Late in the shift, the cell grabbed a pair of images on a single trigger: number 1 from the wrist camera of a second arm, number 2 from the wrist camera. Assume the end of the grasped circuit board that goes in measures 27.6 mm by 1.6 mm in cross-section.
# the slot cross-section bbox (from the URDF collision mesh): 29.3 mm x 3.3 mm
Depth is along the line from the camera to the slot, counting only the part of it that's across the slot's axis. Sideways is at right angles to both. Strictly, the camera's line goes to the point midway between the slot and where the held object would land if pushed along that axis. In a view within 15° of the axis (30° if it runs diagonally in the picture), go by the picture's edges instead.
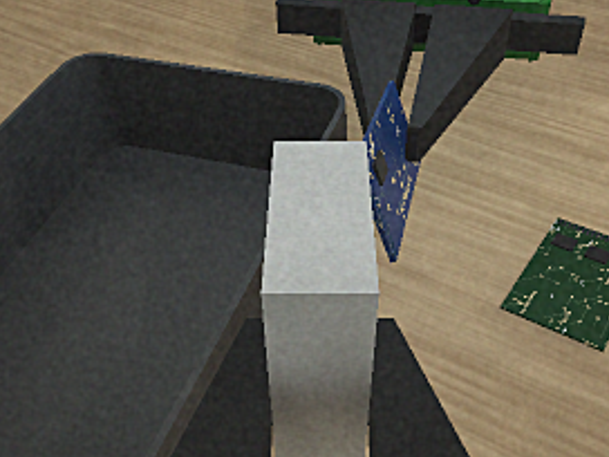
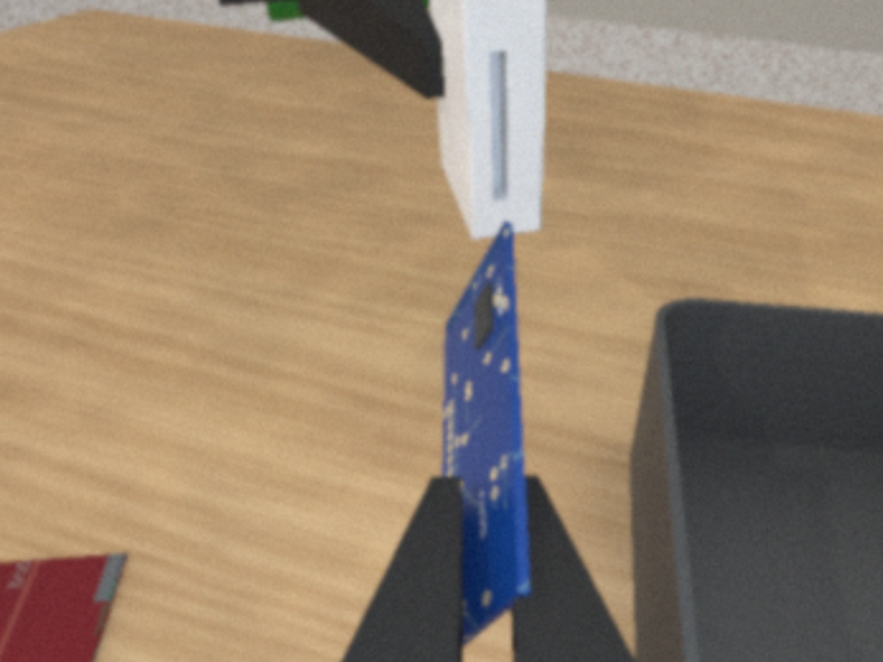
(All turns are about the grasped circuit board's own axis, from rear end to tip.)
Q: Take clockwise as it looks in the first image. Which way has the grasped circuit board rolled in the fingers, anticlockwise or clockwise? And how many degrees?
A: Anticlockwise, 24.0°

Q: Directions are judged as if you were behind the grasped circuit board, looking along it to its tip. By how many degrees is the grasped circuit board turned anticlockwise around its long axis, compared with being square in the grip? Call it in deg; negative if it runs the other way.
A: -24.0

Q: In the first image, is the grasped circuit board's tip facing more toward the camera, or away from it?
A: Toward

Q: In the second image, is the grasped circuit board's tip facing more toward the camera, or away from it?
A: Away
